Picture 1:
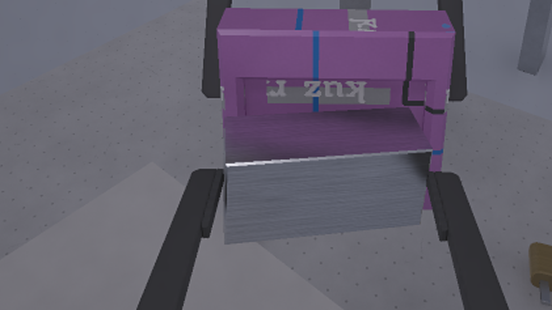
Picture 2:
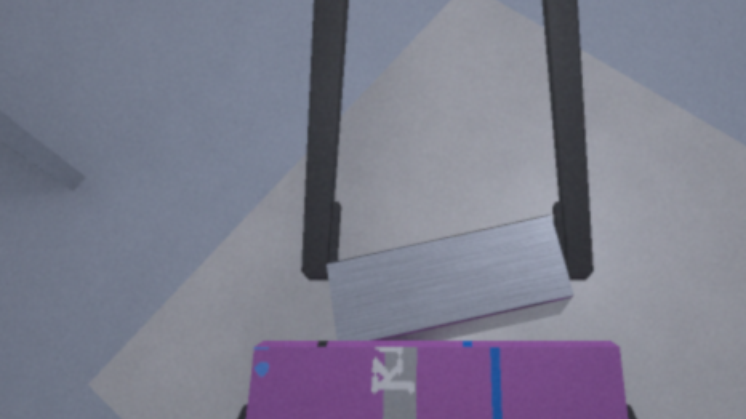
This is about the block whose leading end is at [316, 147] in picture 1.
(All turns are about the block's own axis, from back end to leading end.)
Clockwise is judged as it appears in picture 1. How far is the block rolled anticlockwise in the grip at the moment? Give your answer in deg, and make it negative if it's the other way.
-4
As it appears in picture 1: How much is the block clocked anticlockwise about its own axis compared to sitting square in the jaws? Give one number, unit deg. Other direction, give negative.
-4
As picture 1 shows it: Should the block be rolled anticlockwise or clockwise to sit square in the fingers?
Anticlockwise
